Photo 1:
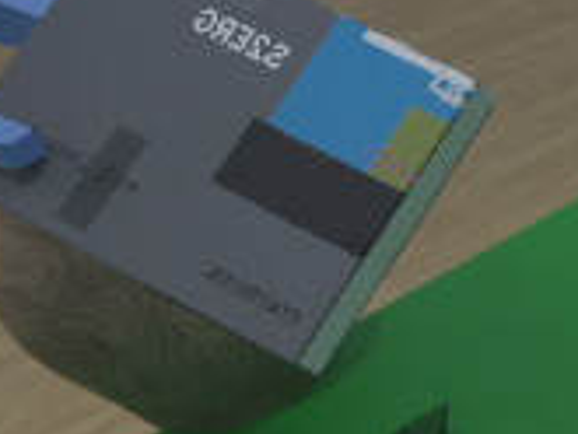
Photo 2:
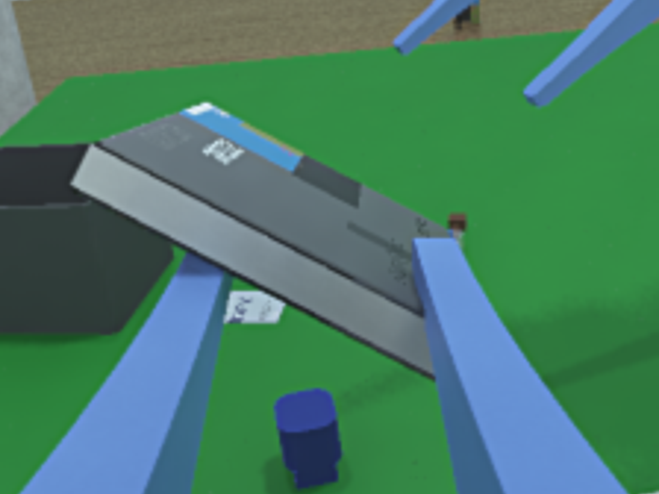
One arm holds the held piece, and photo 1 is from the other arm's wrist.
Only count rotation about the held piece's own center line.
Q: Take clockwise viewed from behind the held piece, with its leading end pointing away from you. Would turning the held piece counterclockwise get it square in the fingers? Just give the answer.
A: Yes
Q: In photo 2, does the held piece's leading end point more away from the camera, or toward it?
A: Away
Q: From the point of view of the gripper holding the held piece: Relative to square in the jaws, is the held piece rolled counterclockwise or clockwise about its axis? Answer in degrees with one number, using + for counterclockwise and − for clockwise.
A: -28
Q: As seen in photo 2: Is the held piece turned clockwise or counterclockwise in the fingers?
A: Clockwise
